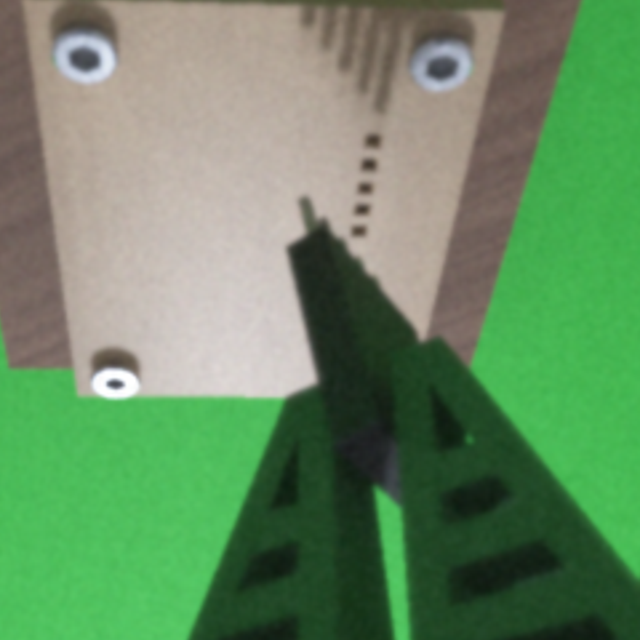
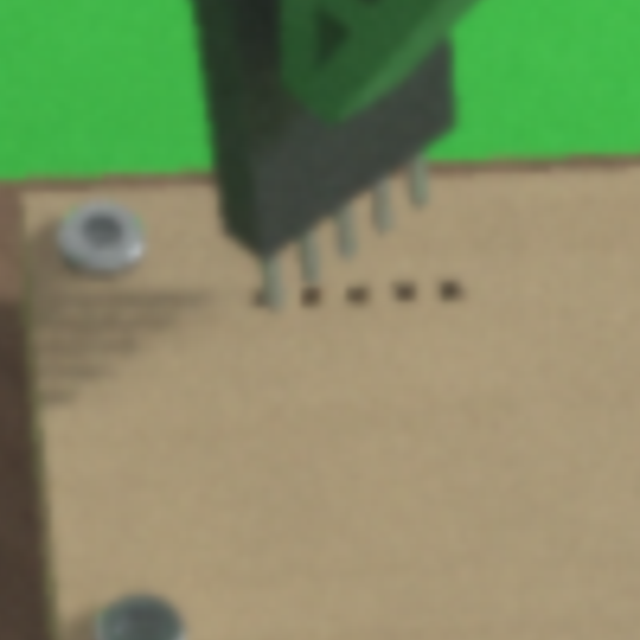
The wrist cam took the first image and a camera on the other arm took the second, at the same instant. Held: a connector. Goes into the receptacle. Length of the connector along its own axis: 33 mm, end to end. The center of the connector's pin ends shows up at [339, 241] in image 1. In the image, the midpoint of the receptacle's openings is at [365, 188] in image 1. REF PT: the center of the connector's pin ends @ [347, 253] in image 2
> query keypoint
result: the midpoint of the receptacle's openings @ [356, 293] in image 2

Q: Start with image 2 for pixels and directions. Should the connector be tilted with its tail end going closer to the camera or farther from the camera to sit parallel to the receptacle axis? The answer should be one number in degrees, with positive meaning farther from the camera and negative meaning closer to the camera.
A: -4.5
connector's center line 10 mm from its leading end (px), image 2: [338, 155]
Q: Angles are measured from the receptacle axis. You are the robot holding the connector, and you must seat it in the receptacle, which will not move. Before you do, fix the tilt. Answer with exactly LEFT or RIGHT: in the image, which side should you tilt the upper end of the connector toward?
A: RIGHT
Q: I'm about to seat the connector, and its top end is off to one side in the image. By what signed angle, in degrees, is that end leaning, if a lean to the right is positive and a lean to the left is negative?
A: -8.8°
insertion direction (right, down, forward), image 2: [-0.06, 0.55, 0.83]
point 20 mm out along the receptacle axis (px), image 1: [380, 329]
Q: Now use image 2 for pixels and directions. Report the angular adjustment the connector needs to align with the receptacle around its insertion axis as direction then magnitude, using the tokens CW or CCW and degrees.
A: CW 35.7
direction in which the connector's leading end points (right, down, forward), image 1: [-0.16, -0.69, 0.71]
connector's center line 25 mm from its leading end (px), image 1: [390, 418]
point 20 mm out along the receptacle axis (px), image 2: [380, 121]
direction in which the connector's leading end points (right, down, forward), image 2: [0.09, 0.63, 0.77]
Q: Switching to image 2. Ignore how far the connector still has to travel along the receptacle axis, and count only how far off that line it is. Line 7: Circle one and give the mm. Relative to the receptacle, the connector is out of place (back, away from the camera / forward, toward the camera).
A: Forward, toward the camera, 4 mm
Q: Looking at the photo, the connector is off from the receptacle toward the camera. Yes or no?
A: Yes
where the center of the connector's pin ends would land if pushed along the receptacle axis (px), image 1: [334, 175]
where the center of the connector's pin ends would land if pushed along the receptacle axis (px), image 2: [337, 334]
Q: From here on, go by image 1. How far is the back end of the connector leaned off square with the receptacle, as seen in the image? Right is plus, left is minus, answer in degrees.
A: 7.5°
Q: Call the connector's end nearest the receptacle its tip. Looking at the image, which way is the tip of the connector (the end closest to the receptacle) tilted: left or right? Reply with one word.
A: left
